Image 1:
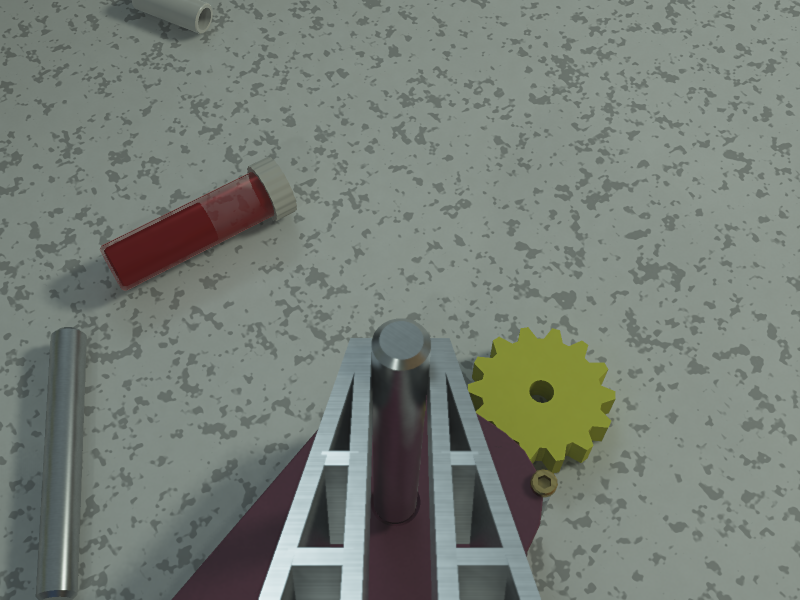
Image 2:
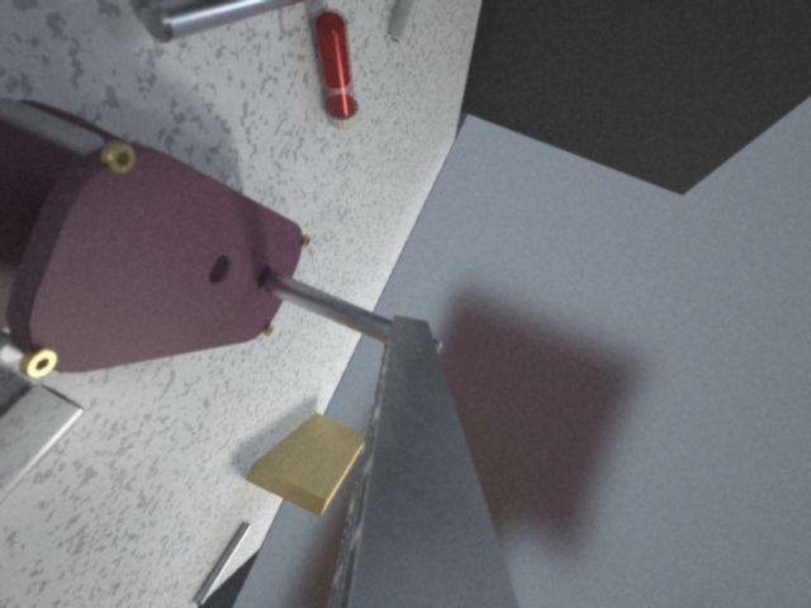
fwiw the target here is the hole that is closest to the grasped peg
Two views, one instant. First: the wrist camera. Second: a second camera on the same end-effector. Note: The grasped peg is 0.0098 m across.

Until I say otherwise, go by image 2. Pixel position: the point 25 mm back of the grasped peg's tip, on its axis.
(324, 304)

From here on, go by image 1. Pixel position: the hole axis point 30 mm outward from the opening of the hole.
(394, 454)

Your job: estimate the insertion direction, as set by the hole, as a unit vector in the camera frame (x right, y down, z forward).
[0.00, 0.50, 0.87]

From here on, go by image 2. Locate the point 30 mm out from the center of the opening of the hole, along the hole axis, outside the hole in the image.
(330, 305)

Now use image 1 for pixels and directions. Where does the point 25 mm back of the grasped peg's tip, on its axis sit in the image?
(396, 461)

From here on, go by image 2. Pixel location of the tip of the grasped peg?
(268, 280)

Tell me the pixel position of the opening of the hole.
(265, 277)

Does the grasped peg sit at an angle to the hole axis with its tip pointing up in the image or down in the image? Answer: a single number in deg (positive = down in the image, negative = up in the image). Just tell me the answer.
1

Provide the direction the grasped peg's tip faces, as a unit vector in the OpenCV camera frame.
[-0.92, -0.39, 0.05]

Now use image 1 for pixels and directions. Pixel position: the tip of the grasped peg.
(395, 503)

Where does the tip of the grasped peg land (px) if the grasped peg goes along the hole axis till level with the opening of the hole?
(395, 507)

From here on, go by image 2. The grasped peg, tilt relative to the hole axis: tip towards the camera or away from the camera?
towards

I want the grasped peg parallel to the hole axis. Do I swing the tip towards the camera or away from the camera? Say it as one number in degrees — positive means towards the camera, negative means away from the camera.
-2

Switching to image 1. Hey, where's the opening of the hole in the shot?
(395, 501)

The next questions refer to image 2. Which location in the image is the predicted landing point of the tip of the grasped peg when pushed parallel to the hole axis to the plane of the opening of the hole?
(263, 278)

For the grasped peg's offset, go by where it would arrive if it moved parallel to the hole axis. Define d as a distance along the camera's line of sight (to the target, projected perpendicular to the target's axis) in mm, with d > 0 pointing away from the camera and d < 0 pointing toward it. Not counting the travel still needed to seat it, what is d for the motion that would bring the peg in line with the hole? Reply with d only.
1.0

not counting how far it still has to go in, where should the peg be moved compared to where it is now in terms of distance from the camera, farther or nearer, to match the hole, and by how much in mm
farther, 1.0 mm
